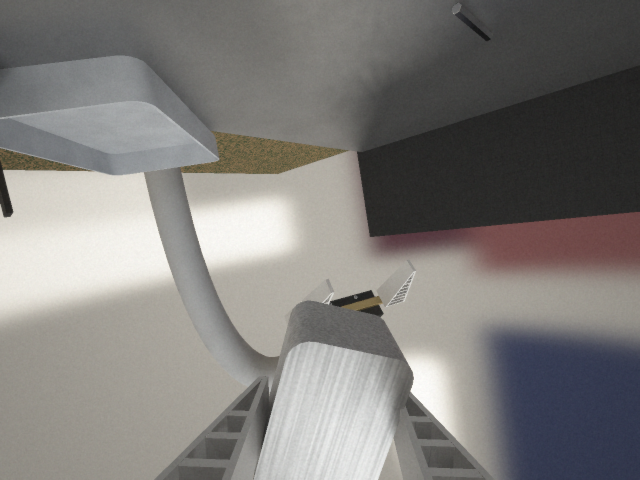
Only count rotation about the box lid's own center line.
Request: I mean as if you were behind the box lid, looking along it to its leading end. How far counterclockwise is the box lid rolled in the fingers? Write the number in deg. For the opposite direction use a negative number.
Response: -15
